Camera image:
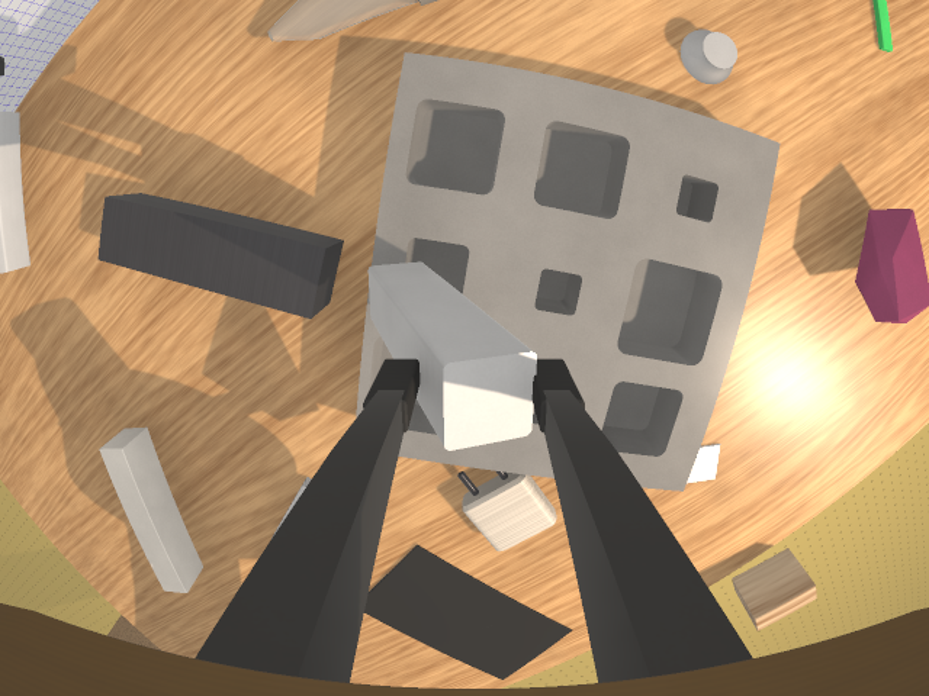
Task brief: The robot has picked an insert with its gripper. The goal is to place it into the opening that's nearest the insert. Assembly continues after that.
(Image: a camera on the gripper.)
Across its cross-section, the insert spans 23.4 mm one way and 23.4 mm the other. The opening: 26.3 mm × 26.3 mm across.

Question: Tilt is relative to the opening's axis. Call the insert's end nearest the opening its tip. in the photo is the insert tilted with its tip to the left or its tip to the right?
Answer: left
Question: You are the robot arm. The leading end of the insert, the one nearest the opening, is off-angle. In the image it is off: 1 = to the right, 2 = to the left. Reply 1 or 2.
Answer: 2
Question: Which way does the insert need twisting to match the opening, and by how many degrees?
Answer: Clockwise, 9°
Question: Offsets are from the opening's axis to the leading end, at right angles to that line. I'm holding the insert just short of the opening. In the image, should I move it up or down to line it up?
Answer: up
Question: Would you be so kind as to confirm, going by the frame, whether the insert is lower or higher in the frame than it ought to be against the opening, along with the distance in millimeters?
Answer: Lower, 6.5 mm
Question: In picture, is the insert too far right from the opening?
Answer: No
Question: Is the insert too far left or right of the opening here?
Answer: left
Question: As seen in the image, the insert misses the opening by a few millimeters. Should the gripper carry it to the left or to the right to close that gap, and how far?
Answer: To the right, 15.1 mm
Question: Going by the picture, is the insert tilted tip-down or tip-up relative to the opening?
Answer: tip-up
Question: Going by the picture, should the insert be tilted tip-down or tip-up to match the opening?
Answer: tip-down
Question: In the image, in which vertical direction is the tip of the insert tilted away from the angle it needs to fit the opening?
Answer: Up
